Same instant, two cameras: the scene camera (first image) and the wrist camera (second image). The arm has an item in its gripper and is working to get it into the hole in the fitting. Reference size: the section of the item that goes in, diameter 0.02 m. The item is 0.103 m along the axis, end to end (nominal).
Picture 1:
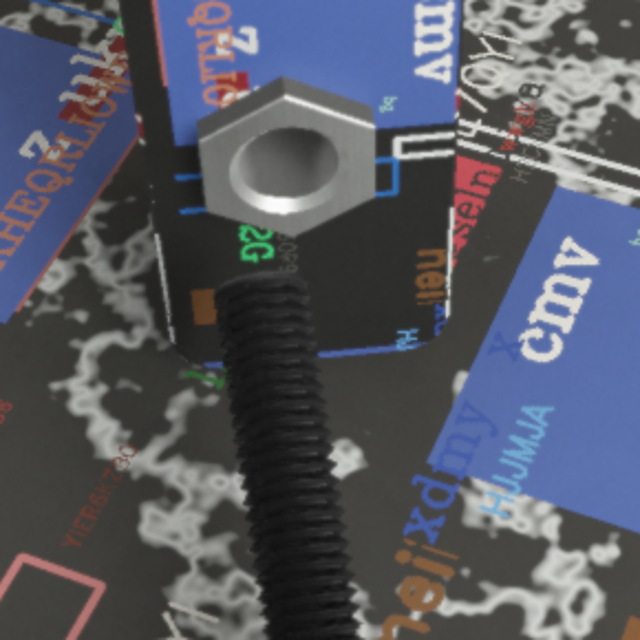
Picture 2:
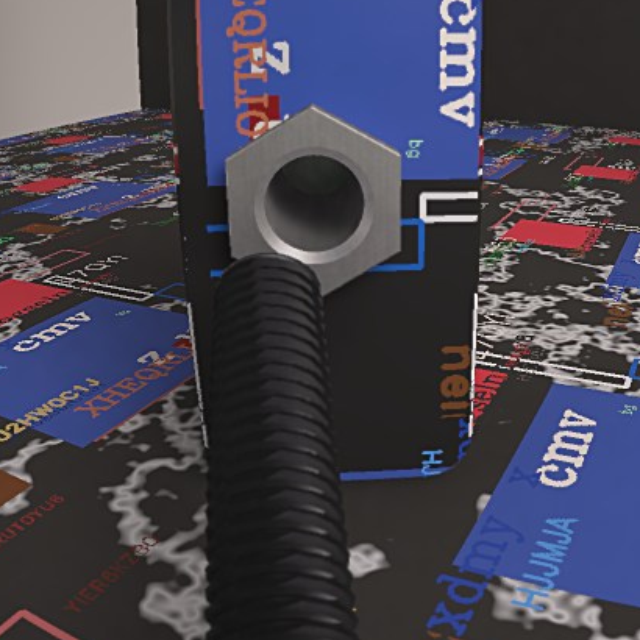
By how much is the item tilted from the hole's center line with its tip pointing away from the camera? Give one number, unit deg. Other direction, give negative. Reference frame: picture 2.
-21
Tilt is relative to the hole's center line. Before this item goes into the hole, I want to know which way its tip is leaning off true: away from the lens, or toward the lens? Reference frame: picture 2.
Toward the lens
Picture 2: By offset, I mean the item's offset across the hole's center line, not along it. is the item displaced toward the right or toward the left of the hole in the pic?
toward the left
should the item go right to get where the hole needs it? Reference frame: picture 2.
yes
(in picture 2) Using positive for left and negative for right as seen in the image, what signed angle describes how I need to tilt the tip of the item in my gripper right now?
-7°
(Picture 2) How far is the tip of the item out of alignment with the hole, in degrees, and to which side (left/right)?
7 degrees, left
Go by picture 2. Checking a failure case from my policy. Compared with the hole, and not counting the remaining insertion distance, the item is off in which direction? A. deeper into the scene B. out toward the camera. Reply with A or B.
A
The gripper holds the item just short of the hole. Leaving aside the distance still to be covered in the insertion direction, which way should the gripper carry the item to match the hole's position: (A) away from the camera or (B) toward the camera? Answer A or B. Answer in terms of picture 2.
B
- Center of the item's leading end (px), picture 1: (259,286)
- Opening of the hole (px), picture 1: (289,170)
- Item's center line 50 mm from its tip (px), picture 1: (296,524)
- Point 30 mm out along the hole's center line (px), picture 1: (303,279)
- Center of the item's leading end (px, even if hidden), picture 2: (267,291)
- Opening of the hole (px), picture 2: (314,206)
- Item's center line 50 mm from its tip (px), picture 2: (275,530)
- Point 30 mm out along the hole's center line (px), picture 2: (311,248)
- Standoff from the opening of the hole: 22 mm
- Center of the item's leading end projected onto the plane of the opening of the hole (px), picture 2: (275,256)
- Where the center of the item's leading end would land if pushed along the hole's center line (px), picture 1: (251,209)
